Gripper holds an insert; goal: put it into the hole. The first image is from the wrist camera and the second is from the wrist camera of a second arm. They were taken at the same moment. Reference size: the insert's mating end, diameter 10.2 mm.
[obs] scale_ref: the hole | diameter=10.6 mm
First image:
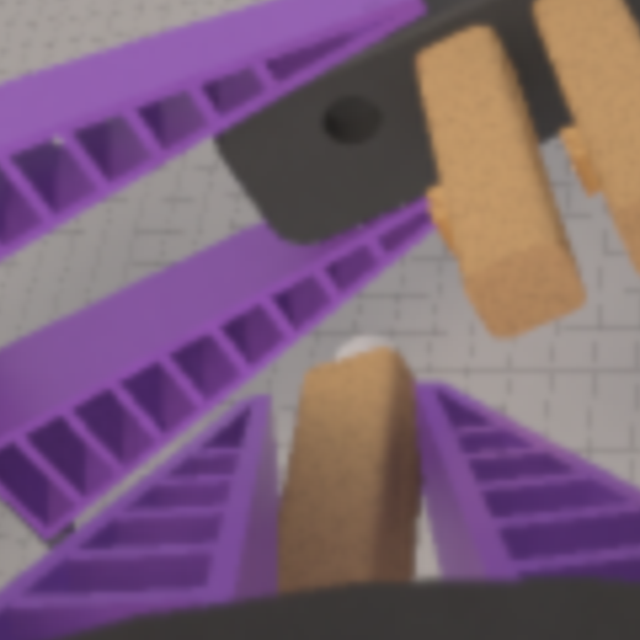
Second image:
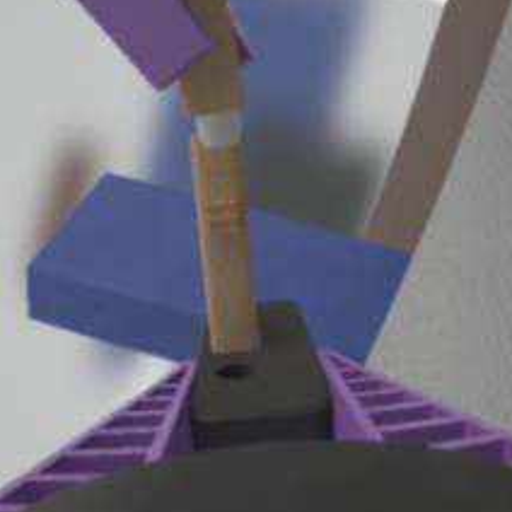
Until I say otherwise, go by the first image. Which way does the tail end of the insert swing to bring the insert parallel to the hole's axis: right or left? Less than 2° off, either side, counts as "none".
Right
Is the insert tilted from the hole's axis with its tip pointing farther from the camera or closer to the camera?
Farther
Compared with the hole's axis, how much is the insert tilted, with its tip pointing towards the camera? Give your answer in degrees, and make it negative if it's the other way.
-2
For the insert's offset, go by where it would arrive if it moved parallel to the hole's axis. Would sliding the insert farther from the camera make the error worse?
Yes
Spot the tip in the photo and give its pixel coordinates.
(372,353)
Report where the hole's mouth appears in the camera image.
(351,120)
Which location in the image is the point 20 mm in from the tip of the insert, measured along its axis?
(358,452)
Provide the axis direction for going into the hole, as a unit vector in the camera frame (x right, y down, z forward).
[-0.06, -0.57, 0.82]
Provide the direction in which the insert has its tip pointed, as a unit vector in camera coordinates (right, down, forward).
[0.10, -0.55, 0.83]
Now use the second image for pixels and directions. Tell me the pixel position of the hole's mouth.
(236,371)
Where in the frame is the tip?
(222,144)
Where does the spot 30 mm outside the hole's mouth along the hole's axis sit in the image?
(225,259)
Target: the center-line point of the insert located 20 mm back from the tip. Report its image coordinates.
(206,61)
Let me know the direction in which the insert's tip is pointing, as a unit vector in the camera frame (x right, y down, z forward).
[0.18, 0.92, 0.35]
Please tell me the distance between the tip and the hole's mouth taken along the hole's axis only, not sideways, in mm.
58.3
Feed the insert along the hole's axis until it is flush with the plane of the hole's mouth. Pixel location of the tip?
(244,373)
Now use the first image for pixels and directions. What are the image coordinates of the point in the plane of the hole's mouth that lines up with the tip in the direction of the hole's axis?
(346,134)
